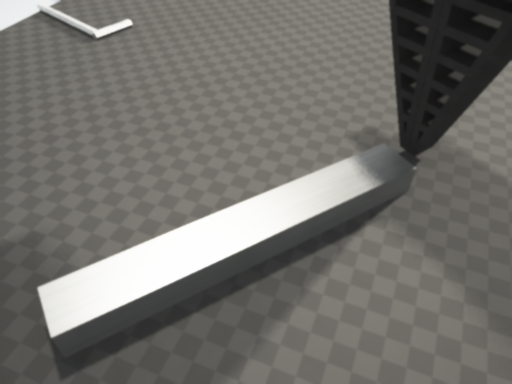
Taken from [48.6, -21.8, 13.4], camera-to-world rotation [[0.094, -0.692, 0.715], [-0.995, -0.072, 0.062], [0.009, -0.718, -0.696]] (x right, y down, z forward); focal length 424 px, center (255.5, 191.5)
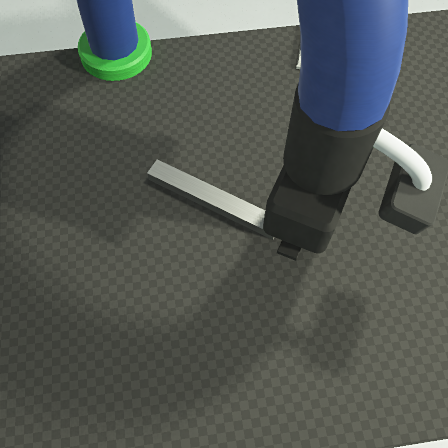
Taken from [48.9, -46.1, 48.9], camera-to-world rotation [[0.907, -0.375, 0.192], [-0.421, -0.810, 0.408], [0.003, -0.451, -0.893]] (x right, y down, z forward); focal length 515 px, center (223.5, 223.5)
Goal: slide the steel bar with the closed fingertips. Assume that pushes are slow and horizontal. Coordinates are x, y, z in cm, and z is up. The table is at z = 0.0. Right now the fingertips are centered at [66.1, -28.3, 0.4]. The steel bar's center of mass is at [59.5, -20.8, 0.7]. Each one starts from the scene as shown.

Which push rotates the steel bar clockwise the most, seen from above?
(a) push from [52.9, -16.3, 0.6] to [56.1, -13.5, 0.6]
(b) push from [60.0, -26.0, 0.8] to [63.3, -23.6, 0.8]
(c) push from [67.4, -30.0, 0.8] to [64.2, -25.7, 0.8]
(a)

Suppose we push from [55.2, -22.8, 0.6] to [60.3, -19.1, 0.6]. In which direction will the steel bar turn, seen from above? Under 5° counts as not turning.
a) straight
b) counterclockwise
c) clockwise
c

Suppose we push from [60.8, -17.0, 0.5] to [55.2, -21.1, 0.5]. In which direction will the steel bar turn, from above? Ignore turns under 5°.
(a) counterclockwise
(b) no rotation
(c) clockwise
a

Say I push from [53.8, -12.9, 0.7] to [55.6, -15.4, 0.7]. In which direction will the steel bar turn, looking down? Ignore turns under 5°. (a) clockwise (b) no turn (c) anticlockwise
b

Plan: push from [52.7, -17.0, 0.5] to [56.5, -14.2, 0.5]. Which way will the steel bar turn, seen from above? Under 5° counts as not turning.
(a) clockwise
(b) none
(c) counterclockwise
a

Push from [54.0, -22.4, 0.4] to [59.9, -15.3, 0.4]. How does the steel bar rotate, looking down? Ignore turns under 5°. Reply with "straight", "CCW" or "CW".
CW

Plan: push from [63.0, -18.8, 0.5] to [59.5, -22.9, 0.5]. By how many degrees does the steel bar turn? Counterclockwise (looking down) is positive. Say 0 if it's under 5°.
-19

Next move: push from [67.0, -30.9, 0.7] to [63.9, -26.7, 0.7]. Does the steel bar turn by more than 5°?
No

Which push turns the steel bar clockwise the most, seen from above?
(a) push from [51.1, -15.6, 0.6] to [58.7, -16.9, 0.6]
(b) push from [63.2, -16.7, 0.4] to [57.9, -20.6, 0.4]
(a)
